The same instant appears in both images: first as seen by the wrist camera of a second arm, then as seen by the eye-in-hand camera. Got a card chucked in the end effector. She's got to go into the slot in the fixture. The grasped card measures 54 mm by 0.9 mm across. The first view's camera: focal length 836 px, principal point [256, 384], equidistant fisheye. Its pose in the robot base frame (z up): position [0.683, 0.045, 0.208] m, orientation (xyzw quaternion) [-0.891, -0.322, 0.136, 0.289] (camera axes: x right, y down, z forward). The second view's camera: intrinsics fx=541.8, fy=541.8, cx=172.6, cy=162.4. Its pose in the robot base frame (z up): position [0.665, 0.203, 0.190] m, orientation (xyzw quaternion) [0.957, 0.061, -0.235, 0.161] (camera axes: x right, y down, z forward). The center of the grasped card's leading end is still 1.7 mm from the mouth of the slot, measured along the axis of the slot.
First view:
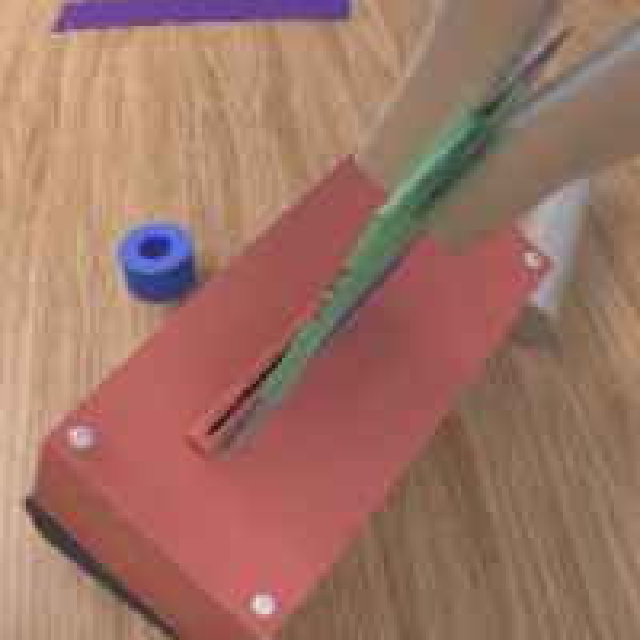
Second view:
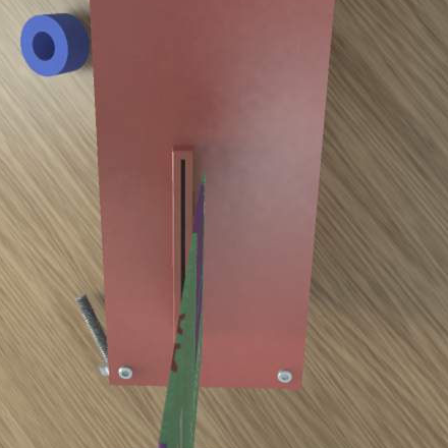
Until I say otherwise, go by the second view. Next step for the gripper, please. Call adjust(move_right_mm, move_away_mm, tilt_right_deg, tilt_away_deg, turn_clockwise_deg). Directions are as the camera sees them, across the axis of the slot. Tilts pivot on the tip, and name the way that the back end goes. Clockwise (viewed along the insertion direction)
adjust(-5.3, -3.2, 4, 0, 0)

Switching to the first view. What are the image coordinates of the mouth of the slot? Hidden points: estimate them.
[289, 349]

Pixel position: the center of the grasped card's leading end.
[301, 372]

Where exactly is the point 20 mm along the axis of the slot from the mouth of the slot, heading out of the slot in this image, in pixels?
[323, 309]

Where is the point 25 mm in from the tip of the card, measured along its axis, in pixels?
[340, 318]

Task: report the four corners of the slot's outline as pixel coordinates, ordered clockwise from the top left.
[355, 275], [359, 279], [213, 434], [208, 430]

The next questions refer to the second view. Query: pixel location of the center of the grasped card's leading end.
[202, 267]

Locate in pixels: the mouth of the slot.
[182, 253]

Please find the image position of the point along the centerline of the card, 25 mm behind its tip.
[196, 321]

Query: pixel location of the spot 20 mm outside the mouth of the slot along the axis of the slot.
[181, 293]

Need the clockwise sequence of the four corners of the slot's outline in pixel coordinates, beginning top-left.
[180, 162], [185, 163], [185, 334], [180, 334]

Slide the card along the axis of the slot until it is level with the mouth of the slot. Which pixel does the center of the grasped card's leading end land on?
[202, 264]

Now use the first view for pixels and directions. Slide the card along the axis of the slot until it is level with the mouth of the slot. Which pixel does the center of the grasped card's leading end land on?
[298, 375]

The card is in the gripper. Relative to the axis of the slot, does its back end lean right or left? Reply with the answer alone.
Left

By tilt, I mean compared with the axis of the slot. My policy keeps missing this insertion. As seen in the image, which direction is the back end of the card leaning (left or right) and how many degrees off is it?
Left, 3 degrees

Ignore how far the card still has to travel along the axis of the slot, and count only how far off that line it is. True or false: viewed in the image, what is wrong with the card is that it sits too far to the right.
True

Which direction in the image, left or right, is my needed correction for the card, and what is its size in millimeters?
Left, 2.0 mm
